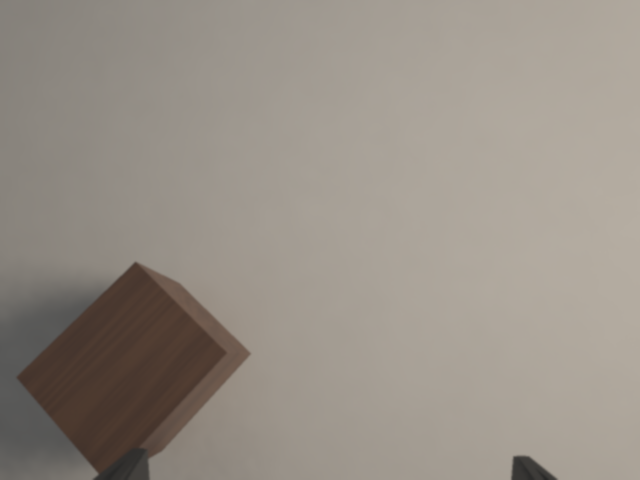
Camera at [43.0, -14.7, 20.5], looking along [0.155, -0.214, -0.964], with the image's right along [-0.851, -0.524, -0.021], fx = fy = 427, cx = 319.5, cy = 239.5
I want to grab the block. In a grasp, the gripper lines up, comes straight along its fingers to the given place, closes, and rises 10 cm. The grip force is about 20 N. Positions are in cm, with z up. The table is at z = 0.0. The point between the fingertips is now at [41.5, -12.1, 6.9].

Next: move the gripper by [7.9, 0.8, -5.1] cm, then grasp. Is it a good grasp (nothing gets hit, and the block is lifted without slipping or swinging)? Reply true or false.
true

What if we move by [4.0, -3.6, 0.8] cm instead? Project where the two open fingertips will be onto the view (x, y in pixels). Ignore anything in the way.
[108, 283] and [452, 287]

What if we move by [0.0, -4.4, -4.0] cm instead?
[256, 336] and [518, 339]

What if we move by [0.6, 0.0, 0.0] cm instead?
[132, 451] and [491, 458]

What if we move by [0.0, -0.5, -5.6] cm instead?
[211, 419] and [461, 424]

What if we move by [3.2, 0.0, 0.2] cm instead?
[61, 402] and [412, 407]
